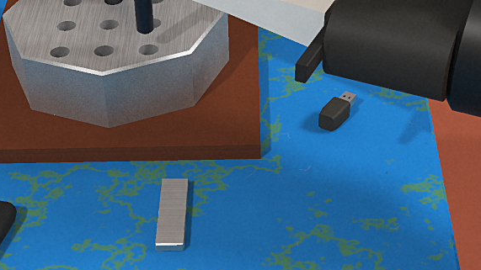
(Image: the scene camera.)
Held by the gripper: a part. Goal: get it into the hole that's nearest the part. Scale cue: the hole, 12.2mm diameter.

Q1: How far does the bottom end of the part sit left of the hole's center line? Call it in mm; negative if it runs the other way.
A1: +1
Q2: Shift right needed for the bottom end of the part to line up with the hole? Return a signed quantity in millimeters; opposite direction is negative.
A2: +1
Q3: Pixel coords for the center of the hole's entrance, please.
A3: (148, 49)
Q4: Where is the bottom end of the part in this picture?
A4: (145, 31)
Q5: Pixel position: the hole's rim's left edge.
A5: (138, 50)
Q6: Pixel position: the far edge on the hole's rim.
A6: (147, 44)
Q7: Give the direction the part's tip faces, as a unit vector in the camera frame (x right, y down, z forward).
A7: [0.04, 0.69, 0.72]
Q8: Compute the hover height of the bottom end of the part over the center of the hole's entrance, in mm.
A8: 14
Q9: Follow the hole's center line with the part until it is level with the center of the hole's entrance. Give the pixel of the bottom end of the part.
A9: (147, 51)
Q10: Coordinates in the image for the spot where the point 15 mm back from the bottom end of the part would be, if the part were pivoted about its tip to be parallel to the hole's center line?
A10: (143, 8)
